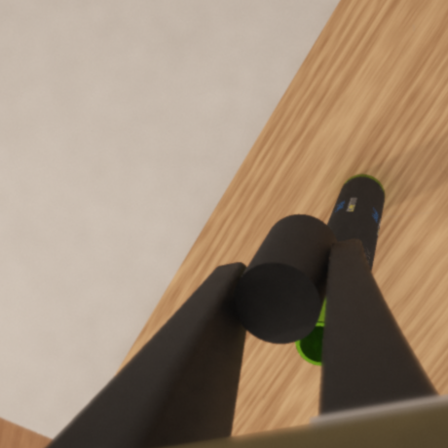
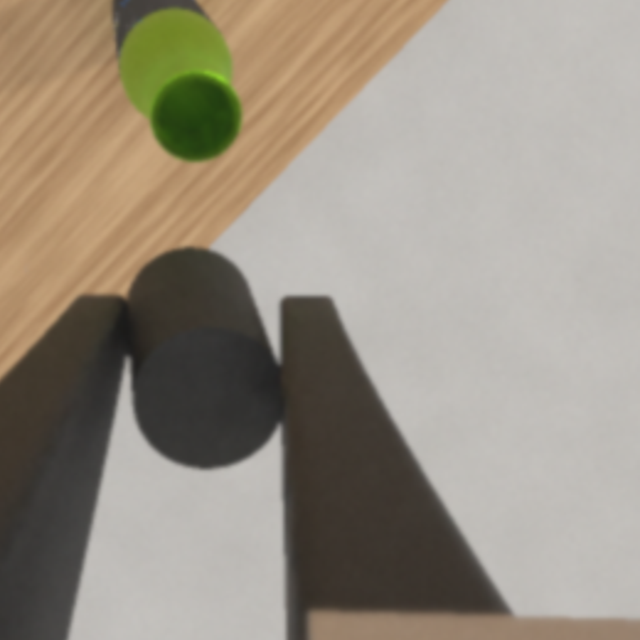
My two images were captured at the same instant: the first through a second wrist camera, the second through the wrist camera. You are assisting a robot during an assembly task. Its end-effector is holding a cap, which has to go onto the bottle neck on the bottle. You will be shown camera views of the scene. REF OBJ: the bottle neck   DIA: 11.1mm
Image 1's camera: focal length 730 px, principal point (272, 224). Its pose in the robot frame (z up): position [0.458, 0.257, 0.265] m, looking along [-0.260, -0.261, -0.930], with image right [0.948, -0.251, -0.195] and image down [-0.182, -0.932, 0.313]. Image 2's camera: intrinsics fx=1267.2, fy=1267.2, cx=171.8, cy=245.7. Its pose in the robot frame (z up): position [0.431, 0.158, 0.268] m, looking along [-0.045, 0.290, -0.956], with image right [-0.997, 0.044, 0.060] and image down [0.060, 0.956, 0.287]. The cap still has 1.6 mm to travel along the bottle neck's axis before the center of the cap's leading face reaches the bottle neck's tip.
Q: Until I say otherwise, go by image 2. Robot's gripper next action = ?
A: Move the cap 7.2 mm to the right and 22.2 mm toward the viewer. Then slide it straight on.
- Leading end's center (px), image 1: (301, 248)
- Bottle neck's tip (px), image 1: (319, 344)
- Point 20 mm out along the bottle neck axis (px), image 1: (305, 391)
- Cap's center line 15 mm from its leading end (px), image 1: (289, 275)
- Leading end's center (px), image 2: (189, 307)
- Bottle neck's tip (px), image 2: (196, 117)
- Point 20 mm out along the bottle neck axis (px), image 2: (211, 153)
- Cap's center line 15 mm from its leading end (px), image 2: (198, 351)
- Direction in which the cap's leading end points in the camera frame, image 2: [-0.06, -0.29, 0.96]
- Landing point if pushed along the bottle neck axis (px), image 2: (188, 302)
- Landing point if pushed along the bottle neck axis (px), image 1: (302, 246)
